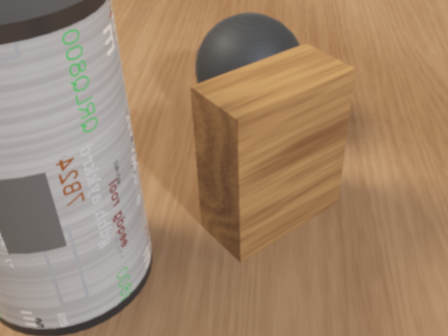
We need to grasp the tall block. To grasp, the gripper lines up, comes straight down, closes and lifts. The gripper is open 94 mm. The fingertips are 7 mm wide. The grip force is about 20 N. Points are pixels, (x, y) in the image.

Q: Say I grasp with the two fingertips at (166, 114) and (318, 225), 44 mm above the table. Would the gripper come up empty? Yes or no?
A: No
